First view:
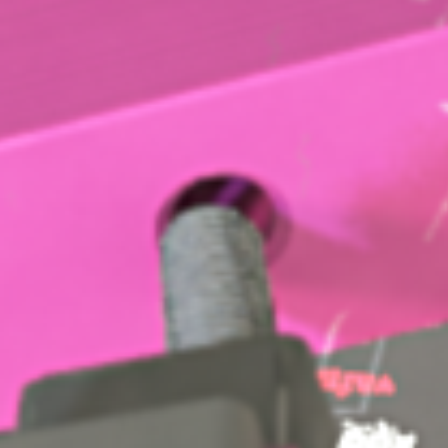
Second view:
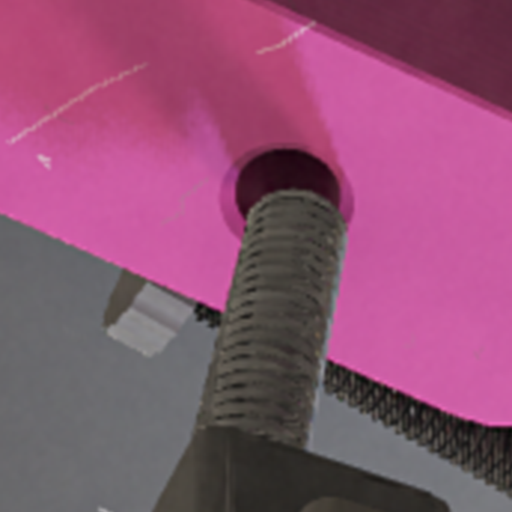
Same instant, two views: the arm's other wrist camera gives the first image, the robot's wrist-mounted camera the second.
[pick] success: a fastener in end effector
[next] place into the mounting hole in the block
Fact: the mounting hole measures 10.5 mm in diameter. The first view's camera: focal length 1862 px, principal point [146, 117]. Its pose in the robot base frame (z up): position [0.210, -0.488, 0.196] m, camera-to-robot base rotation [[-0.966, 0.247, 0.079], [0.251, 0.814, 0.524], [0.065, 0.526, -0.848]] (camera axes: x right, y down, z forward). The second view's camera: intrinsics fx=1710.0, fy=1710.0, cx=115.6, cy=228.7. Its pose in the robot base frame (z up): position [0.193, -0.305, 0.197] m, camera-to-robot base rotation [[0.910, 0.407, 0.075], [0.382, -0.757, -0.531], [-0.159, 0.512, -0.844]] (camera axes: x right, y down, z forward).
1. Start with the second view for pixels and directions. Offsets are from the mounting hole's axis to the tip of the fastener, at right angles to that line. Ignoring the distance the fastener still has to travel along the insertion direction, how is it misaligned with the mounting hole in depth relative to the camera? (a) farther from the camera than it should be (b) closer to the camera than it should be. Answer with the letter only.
a

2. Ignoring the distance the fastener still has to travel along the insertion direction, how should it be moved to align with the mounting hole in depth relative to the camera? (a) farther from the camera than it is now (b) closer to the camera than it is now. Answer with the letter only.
b

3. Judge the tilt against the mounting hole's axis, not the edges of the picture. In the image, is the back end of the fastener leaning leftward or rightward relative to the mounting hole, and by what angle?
Leftward, 3°

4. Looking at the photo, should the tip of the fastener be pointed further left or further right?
It should be pointed further left.

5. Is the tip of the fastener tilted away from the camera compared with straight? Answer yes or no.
no

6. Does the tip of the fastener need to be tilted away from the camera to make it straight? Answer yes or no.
yes

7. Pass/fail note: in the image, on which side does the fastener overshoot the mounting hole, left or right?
Right

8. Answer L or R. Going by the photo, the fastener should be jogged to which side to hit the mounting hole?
L
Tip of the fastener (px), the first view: [210, 251]
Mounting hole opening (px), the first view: [223, 228]
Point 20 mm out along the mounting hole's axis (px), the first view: [247, 363]
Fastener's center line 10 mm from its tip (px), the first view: [217, 304]
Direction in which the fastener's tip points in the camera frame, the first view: [-0.03, -0.40, 0.92]
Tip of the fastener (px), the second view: [297, 227]
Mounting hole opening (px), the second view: [286, 201]
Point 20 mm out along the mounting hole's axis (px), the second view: [269, 315]
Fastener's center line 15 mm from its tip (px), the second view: [275, 331]
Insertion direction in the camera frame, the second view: [0.16, -0.51, 0.84]
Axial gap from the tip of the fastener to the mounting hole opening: 3 mm
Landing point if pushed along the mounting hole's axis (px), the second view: [300, 210]
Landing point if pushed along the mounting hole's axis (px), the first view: [206, 230]
